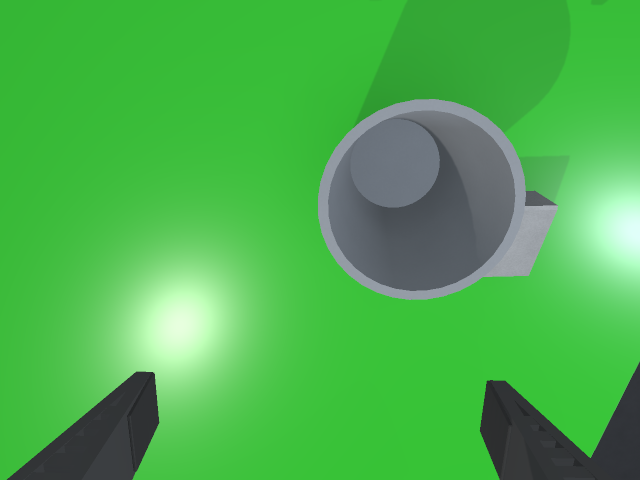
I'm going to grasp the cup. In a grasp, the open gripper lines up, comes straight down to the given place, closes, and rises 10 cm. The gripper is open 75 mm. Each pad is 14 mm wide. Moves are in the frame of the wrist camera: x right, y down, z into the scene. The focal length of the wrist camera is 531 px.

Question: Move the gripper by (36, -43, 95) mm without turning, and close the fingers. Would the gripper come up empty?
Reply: No

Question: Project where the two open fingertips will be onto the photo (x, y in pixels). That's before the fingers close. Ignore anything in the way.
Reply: (315, 224) and (498, 228)

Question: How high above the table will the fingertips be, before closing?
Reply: 44 mm
